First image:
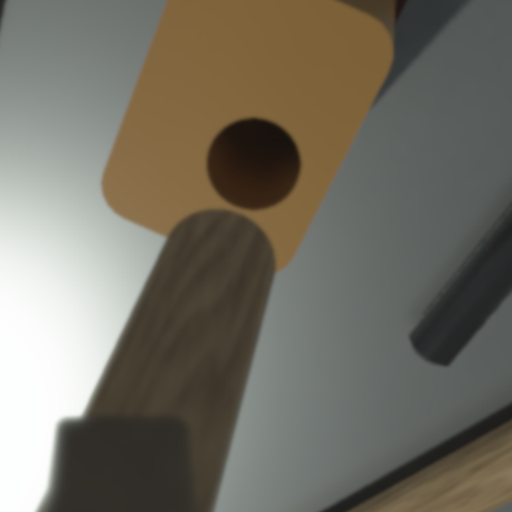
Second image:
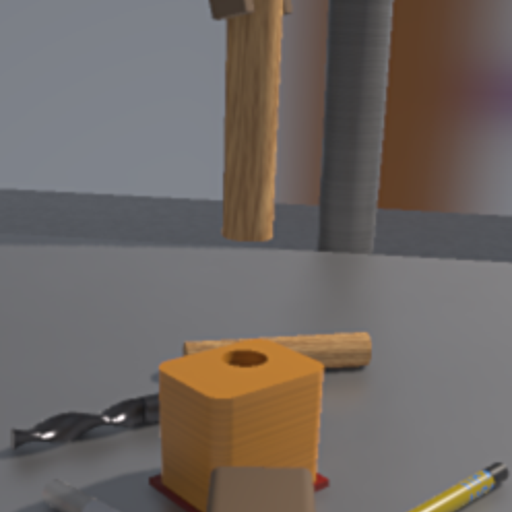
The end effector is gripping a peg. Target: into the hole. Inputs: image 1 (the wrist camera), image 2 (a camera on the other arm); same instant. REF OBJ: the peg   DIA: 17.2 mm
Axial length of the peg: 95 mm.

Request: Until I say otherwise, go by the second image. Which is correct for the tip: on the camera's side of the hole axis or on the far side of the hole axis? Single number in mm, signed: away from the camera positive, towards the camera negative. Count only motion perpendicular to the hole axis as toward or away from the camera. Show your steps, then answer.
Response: The second image: tip at (247, 235), hole at (244, 358)
The first image: tip at (218, 263), hole at (253, 164)
Let g be the gap along the axis, d the offset away from the second image's camera, and s the offset to the right in the second image
s ≈ 0.0 mm
In the second image it looks 41.9 mm out along the axis: 0.93 g + 0.37 d = 41.9
In the first image it looks 0.1 mm across the axis (right is positive): 0.72 d - 0.69 s = 0.1
Solving: g = 45.0 mm, d = 0.1 mm
=> 0.1
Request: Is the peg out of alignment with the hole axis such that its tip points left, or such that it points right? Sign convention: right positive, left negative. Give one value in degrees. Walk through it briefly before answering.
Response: Tip at (247, 235)
50 mm back along its center line: (252, 78)
If it were straight, that would be at (250, 78)
The difference has a component of 1.5 px right
At about 3.15 px/mm, that's 1.5 / 3.15 = 0.5 mm
Its back end leans asin(0.5 / 50) = 1° that way, so its tip points left
=> -1
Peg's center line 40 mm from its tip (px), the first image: (168, 399)
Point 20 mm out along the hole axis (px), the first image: (239, 203)
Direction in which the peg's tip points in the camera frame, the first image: [0.22, -0.54, 0.81]
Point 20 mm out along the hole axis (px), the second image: (245, 306)
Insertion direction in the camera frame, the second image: [-0.03, 0.89, 0.46]
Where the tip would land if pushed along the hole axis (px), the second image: (244, 358)
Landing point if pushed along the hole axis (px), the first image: (253, 165)
